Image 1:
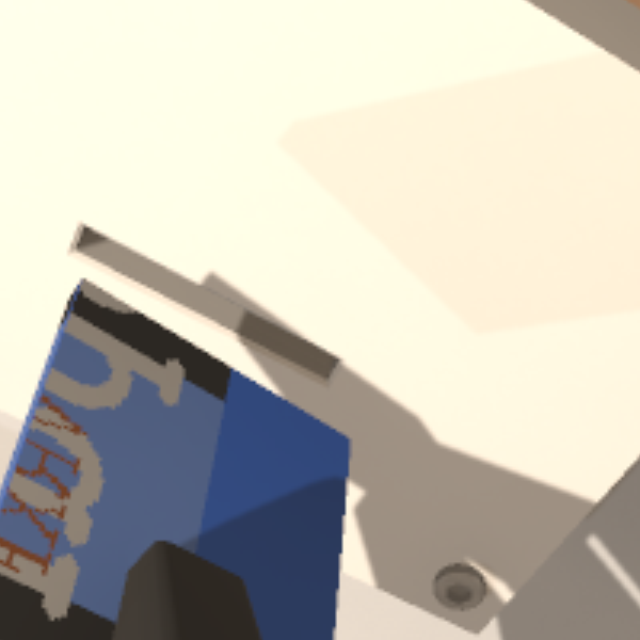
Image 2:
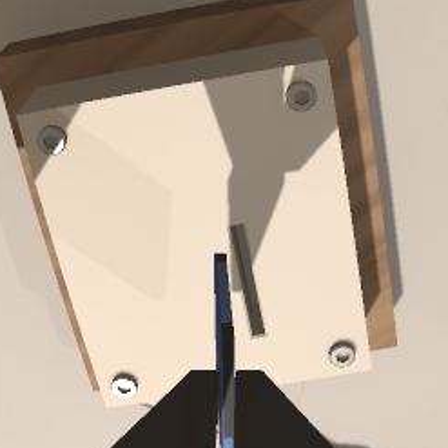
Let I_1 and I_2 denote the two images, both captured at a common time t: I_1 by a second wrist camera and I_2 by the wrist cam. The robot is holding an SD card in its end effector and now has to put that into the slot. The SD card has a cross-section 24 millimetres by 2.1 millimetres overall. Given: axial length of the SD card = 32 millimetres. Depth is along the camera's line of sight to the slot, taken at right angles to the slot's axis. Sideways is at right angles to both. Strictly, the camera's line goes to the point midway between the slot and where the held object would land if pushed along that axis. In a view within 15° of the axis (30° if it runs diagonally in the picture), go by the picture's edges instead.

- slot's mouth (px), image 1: [209, 308]
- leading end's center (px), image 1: [218, 369]
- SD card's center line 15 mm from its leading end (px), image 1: [188, 510]
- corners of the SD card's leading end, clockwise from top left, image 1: [83, 275], [351, 437], [335, 452], [70, 294]
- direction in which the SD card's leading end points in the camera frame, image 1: [0.05, -0.76, 0.65]
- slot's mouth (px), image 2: [247, 283]
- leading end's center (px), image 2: [220, 317]
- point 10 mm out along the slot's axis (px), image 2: [248, 311]
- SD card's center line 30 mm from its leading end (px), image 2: [227, 405]
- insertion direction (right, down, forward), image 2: [-0.01, -0.38, 0.92]
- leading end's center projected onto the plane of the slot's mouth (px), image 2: [222, 276]
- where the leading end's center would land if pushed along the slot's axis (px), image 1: [252, 280]
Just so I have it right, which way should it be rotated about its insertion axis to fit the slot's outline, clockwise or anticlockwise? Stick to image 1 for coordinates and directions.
Anticlockwise
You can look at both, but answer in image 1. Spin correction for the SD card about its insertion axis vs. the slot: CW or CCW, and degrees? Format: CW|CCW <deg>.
CCW 10.2
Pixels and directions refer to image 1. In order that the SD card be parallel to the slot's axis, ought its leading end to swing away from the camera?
yes
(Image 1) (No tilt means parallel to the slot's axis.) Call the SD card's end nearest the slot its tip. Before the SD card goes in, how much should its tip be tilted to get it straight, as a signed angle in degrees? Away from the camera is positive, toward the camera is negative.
+4.6°
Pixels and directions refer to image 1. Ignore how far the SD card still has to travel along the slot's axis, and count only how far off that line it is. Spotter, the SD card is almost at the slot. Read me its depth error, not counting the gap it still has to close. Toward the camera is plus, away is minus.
+4.3 mm
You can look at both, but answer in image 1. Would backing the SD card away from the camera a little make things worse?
No
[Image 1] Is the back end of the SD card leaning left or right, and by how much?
Right, 6.2°
